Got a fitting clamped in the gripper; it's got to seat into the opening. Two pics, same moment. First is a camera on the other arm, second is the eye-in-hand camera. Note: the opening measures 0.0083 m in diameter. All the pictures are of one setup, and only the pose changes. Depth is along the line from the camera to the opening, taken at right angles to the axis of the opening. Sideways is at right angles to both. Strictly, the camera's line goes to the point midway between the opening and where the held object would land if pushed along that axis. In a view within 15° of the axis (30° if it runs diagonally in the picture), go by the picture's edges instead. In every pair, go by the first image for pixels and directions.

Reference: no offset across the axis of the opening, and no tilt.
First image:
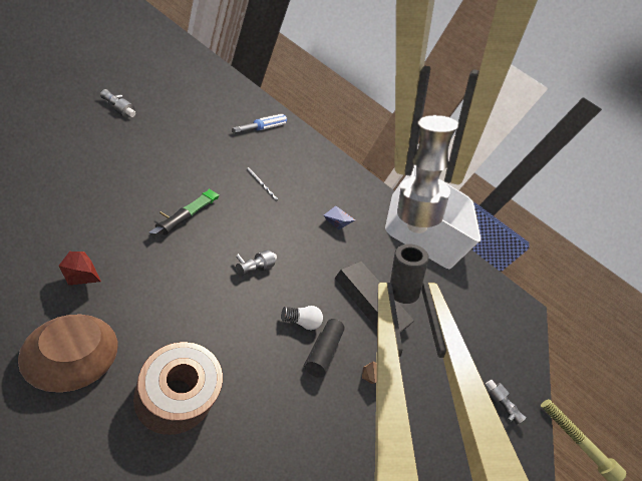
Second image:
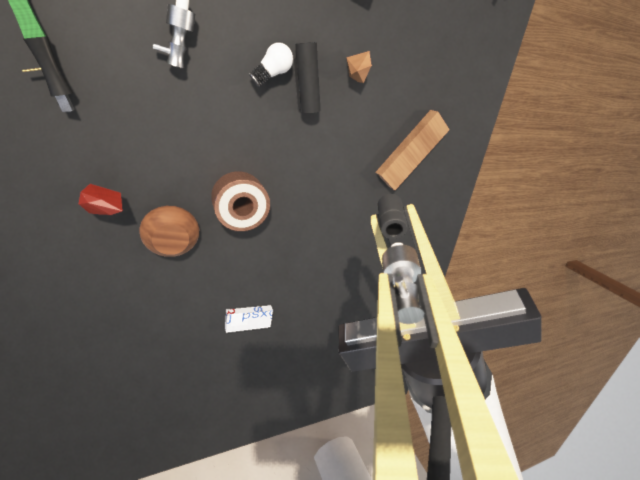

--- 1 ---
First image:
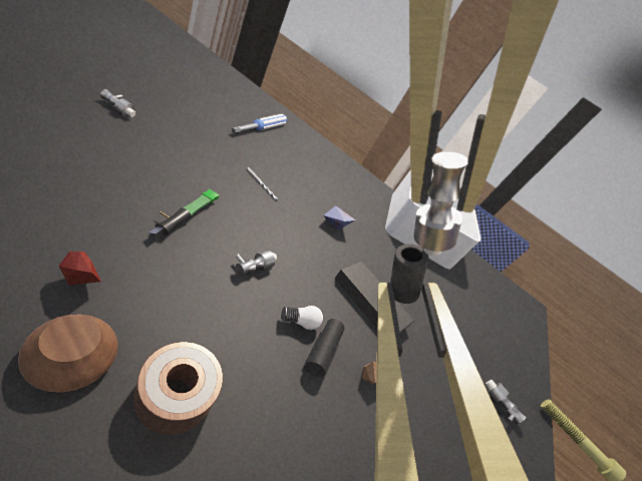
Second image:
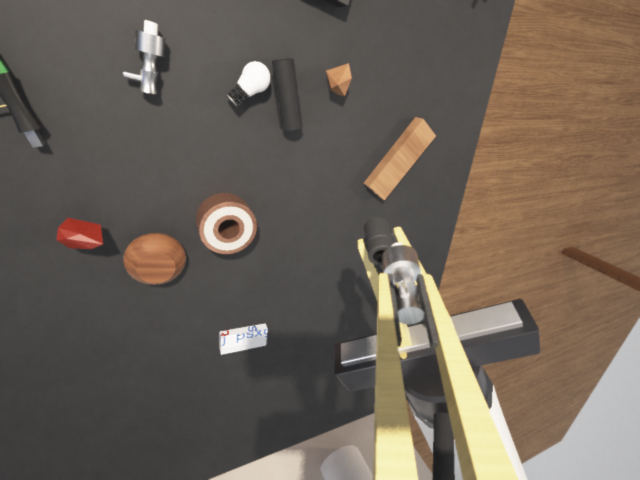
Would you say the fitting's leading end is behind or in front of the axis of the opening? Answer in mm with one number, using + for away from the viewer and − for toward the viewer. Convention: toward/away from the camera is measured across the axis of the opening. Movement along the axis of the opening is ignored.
5.0

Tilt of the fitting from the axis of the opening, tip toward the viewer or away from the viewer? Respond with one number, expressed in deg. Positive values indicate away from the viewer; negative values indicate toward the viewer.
0
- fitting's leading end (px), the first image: (432, 250)

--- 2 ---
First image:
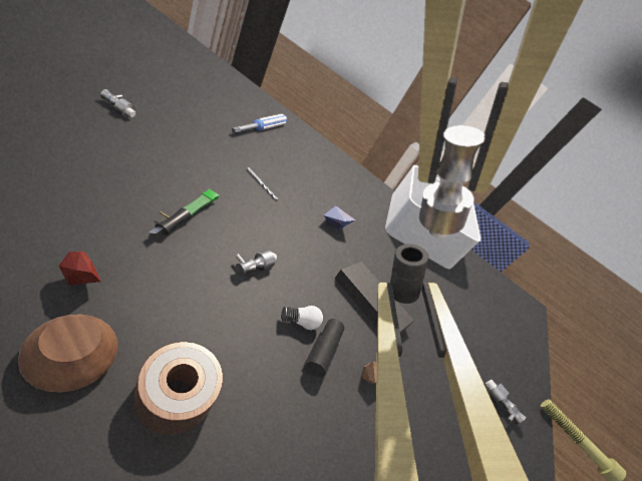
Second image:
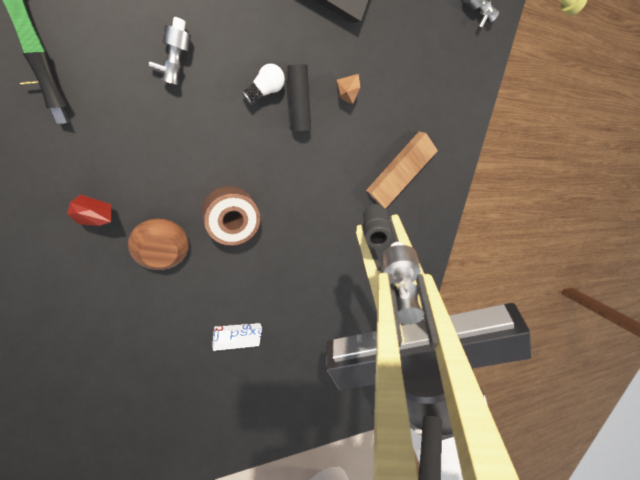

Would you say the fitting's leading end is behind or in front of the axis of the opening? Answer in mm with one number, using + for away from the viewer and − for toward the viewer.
3.0

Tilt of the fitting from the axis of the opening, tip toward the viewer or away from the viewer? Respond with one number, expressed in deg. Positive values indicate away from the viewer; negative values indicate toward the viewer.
5
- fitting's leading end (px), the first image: (438, 231)

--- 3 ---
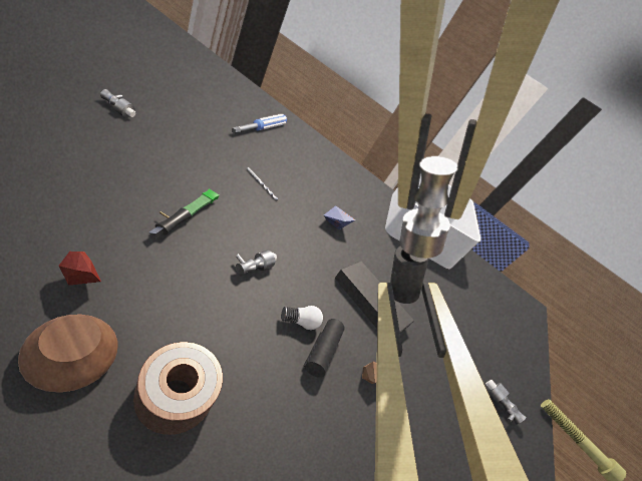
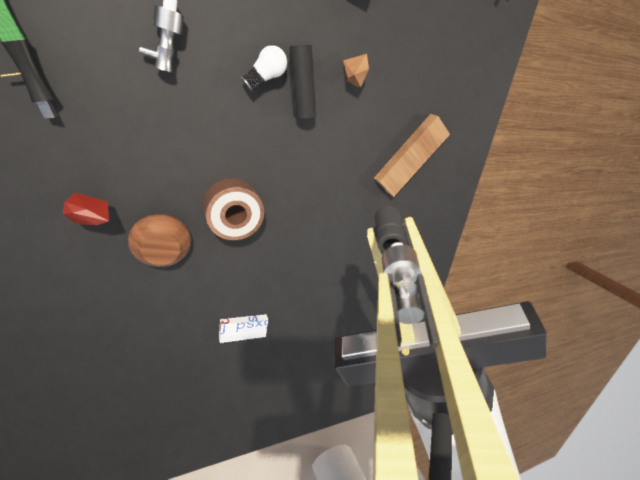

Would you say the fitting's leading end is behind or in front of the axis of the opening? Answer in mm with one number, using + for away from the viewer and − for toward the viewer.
-1.1

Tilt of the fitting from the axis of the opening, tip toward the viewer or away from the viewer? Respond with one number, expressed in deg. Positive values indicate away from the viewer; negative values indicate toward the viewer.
0
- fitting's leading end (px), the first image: (418, 255)

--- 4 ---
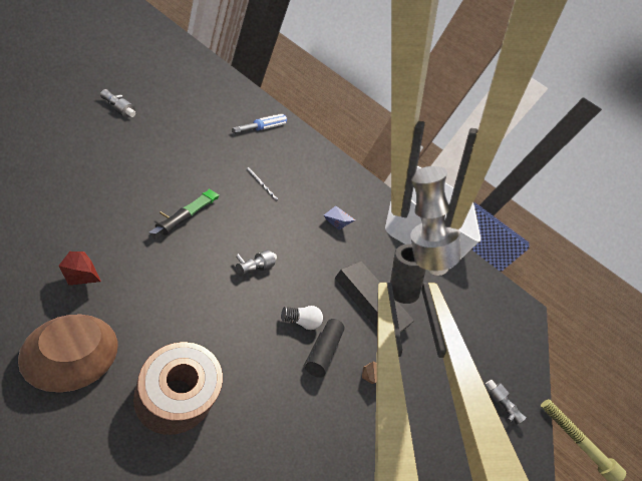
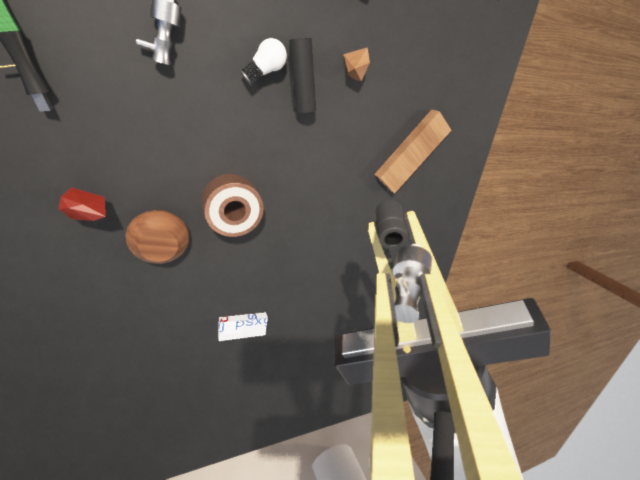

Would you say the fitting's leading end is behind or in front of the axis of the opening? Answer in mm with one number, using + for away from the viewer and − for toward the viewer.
-5.9

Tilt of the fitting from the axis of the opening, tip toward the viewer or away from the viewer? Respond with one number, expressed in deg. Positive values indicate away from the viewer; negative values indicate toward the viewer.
-1
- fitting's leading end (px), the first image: (438, 269)
